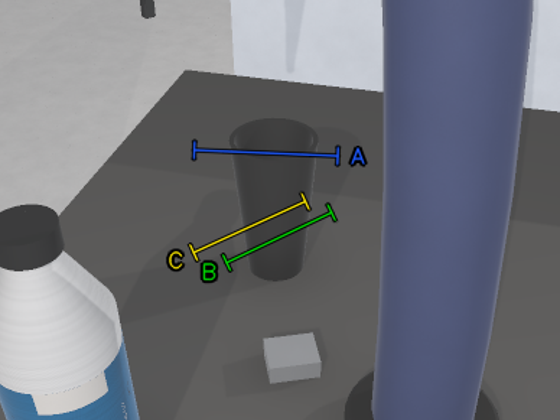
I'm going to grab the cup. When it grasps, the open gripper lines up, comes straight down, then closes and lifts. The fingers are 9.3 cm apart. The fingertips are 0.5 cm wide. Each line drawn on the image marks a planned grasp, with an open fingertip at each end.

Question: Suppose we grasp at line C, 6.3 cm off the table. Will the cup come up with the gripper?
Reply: No
